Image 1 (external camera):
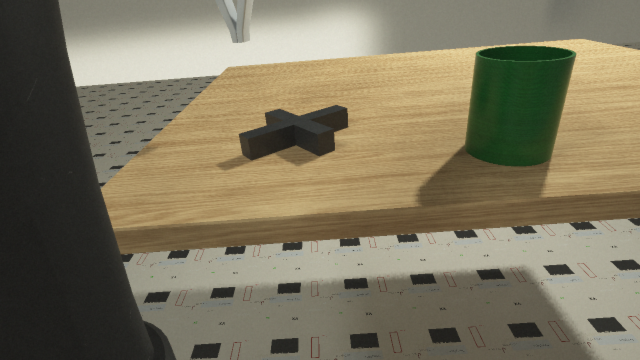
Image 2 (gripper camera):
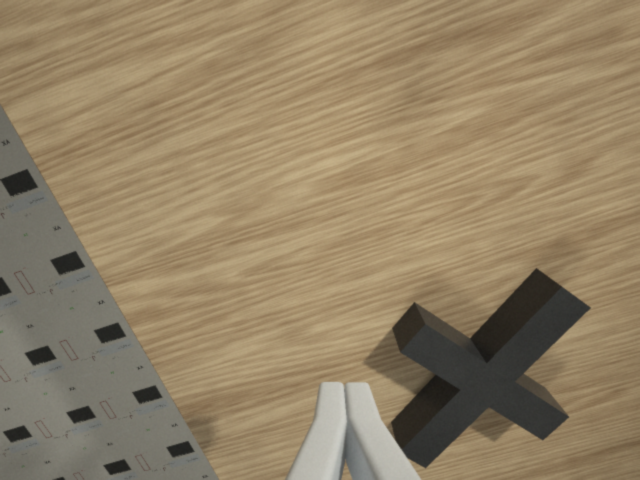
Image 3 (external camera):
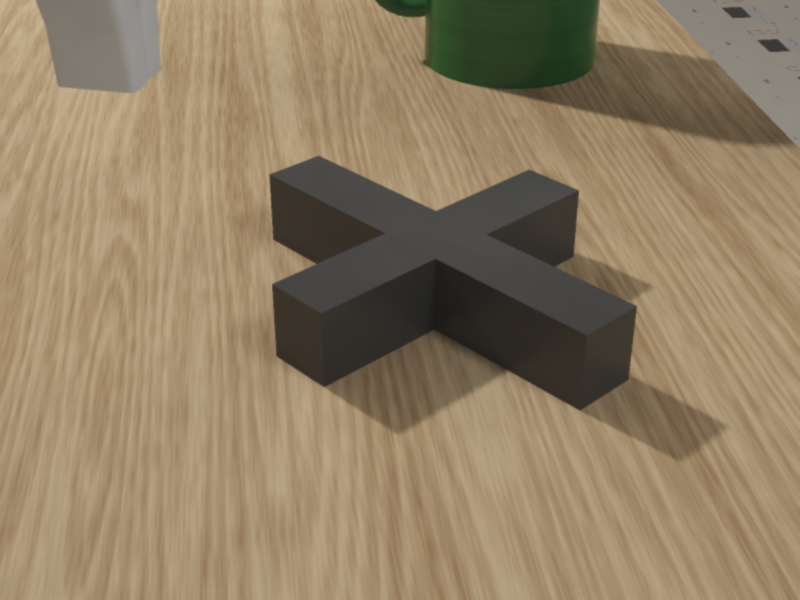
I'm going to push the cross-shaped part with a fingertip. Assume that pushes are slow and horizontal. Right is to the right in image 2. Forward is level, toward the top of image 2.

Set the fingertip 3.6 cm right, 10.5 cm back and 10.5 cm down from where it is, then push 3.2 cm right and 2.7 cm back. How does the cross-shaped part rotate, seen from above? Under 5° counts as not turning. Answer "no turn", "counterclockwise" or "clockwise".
counterclockwise
